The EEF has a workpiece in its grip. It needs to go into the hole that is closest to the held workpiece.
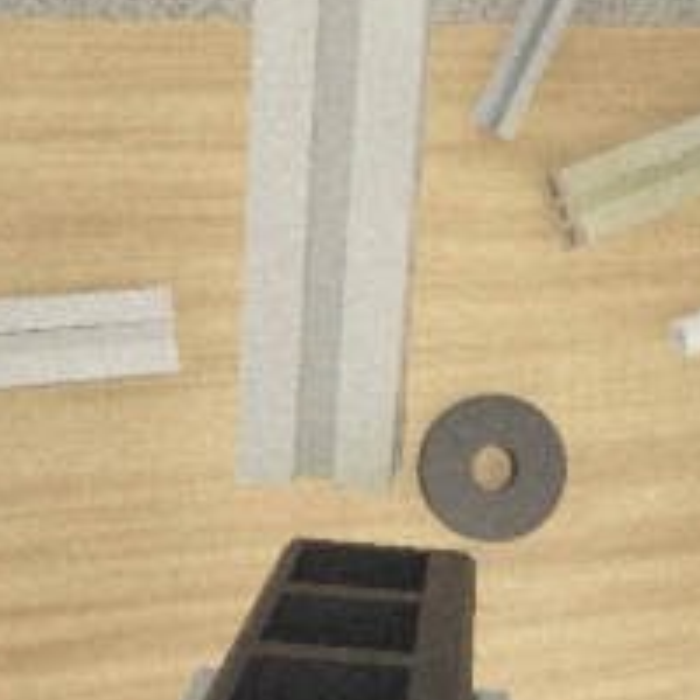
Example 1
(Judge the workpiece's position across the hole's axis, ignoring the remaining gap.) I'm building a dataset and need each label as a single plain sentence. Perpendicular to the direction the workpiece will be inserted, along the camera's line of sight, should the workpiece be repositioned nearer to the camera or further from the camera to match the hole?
It should be repositioned nearer to the camera.
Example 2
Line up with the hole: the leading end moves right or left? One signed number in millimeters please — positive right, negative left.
4
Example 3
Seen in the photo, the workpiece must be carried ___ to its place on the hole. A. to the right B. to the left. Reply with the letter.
A
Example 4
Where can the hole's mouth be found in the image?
[344, 620]
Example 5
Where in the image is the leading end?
[323, 470]
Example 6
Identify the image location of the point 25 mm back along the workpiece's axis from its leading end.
[334, 288]
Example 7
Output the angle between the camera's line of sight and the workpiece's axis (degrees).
76
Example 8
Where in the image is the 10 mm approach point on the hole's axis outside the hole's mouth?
[348, 552]
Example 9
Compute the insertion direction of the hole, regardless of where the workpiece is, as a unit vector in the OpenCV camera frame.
[-0.11, 0.96, 0.26]
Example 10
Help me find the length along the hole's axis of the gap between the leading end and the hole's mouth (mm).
20
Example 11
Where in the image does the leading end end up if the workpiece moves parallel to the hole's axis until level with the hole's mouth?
[315, 606]
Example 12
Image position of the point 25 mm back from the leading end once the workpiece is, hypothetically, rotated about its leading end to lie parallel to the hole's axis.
[334, 288]
